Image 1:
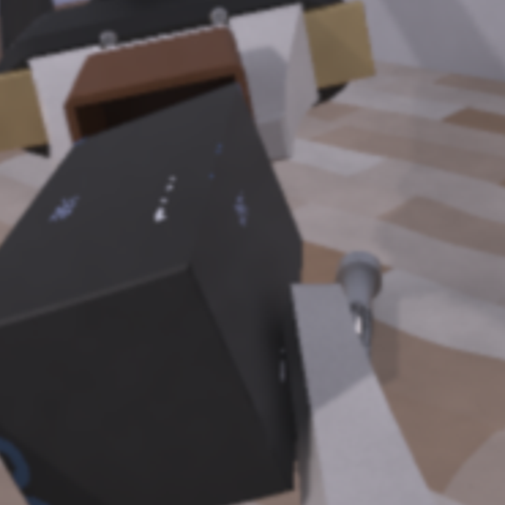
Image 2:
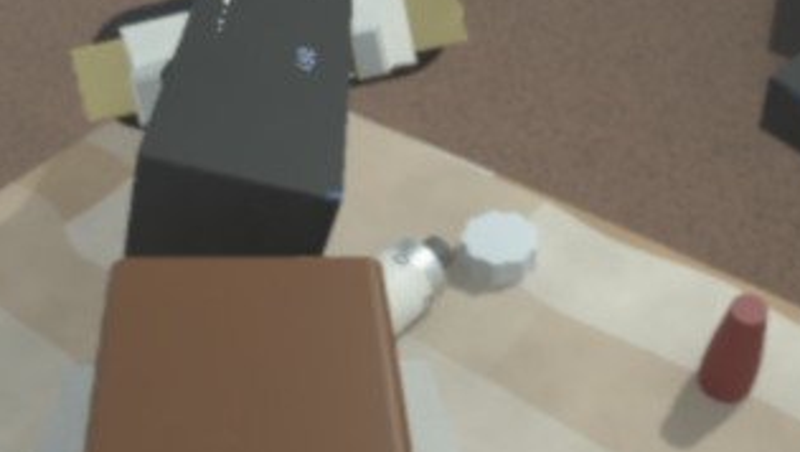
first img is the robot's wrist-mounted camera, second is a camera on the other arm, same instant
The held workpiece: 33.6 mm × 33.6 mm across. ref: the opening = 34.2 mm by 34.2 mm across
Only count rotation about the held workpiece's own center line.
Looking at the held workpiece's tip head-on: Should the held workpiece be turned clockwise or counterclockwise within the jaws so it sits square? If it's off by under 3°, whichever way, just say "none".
Counterclockwise
